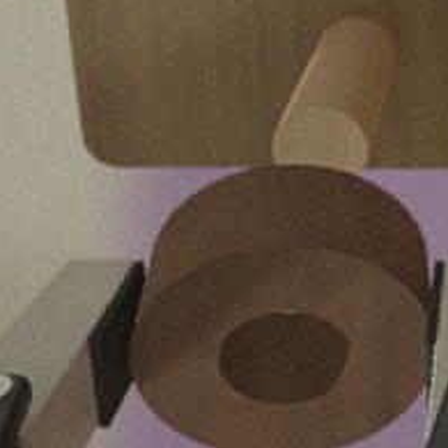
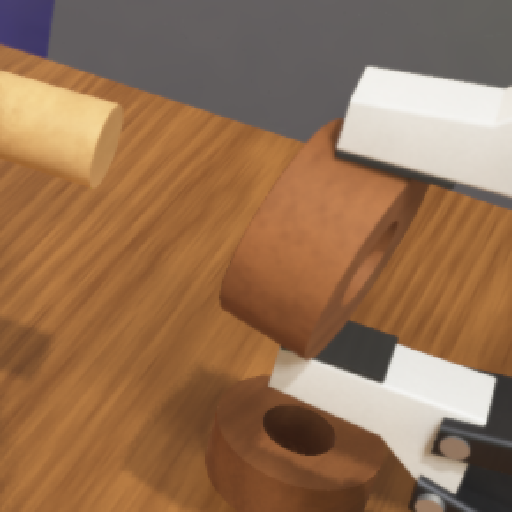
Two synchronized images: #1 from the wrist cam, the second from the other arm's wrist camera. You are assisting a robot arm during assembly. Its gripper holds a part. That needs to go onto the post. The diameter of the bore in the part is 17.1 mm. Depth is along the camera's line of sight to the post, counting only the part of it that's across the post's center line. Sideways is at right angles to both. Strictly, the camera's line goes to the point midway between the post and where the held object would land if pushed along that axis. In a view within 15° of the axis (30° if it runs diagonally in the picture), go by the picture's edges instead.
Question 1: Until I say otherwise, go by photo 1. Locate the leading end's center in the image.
[292, 269]
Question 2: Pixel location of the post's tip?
[320, 150]
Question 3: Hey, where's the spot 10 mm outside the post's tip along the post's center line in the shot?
[309, 177]
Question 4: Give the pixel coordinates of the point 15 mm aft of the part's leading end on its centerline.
[286, 351]
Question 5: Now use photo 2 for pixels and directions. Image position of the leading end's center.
[282, 215]
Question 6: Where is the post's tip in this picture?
[106, 146]
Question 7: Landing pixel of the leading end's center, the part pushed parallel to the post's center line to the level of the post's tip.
[100, 159]
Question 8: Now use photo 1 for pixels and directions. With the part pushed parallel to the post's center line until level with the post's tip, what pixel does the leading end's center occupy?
[330, 162]
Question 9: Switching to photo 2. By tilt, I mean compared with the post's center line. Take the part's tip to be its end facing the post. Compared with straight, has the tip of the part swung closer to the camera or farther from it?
farther
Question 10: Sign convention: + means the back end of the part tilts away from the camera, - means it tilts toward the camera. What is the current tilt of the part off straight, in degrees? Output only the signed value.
-6
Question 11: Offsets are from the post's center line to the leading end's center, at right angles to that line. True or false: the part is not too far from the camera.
True
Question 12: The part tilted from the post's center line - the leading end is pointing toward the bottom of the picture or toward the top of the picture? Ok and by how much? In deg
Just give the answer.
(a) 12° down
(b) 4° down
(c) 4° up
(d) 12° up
d
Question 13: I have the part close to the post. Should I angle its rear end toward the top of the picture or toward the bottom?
Top
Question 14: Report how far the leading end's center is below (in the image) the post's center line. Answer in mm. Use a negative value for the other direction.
3
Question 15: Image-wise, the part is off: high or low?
Low
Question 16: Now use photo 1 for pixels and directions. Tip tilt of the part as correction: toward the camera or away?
As correction, the tip should be tilted 9° away from the camera.
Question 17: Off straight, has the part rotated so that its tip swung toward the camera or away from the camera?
Toward the camera
